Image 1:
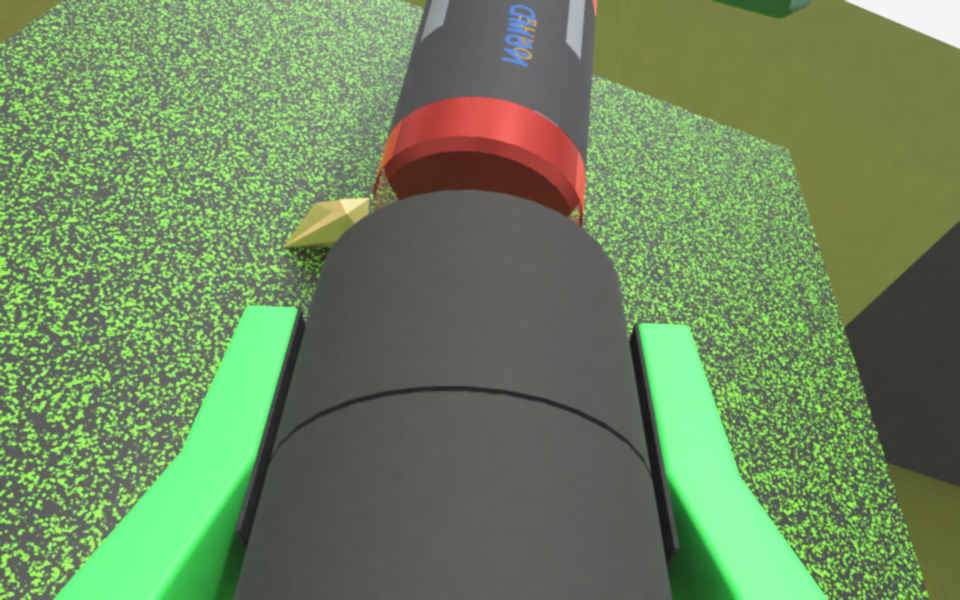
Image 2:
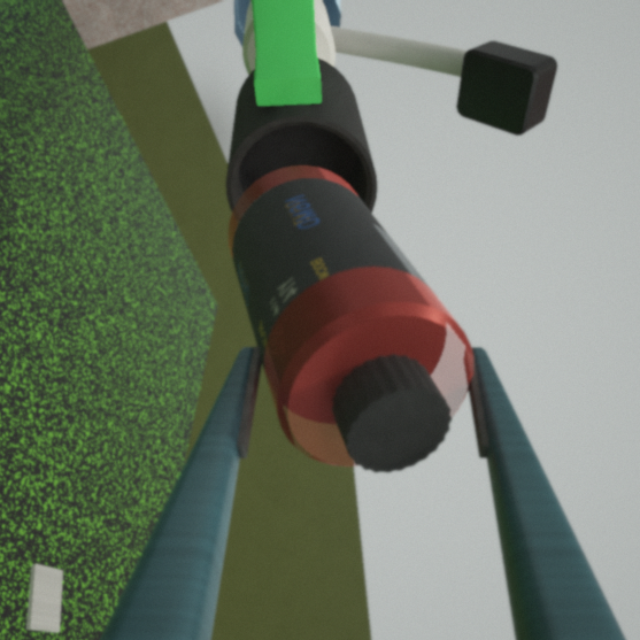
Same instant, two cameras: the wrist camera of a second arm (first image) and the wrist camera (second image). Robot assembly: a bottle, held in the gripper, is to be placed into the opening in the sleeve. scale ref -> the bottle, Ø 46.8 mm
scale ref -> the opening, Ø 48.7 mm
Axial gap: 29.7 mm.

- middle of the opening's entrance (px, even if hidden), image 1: (468, 311)
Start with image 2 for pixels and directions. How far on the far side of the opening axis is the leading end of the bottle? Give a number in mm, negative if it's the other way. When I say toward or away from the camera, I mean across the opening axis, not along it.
-0.6
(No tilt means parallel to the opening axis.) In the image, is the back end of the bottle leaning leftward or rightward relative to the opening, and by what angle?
Rightward, 11°
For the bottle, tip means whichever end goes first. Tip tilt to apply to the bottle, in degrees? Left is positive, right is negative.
-11°
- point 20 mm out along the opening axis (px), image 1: (472, 241)
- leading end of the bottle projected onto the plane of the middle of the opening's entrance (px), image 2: (295, 190)
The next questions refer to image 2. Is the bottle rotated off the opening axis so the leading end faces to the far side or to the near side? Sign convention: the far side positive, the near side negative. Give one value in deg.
6
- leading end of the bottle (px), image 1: (475, 221)
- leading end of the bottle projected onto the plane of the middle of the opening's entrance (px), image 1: (471, 321)
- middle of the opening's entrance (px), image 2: (302, 191)
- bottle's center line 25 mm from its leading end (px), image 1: (489, 141)
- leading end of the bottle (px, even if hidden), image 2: (297, 232)
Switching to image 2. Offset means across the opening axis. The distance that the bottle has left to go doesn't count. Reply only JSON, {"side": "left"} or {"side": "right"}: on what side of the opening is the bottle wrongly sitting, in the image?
{"side": "left"}
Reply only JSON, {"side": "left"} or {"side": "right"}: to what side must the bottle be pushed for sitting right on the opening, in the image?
{"side": "right"}
